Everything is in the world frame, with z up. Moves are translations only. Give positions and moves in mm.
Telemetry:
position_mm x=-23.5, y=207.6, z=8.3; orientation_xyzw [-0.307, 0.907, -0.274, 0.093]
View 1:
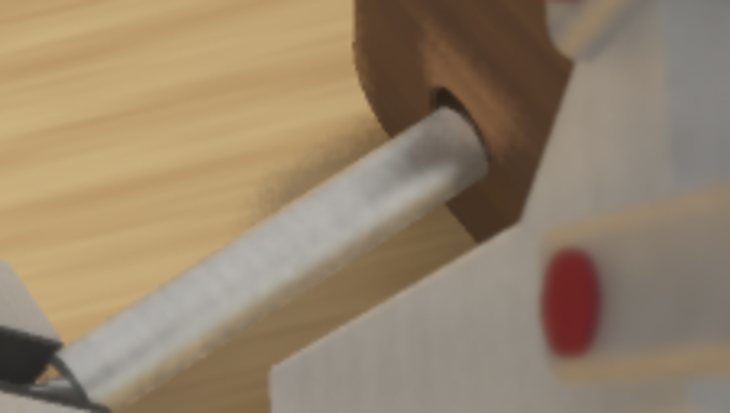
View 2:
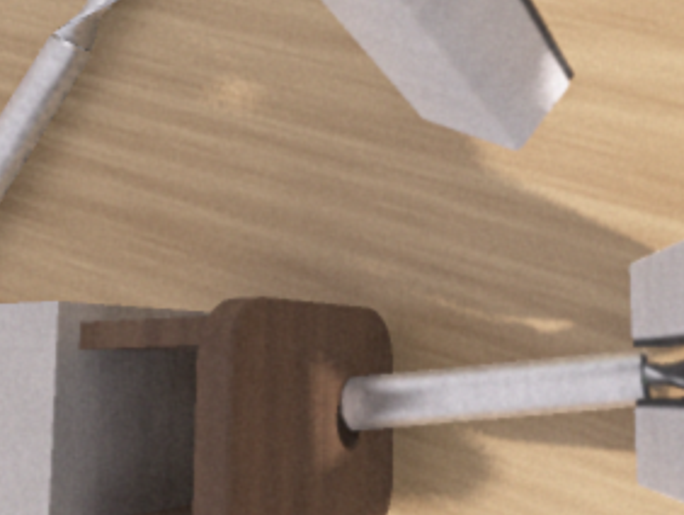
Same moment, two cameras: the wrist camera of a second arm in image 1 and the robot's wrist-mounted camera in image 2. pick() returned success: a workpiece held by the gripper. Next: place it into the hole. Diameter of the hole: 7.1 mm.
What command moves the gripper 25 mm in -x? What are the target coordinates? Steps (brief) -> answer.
Now at x=-23.5, y=207.6, z=8.3
Move by x=-25.0, y=0.0, z=0.0
x: -23.5 - 25.0 = -48.5
y: 207.6 + 0.0 = 207.6
z: 8.3 + 0.0 = 8.3
Answer: x=-48.5, y=207.6, z=8.3
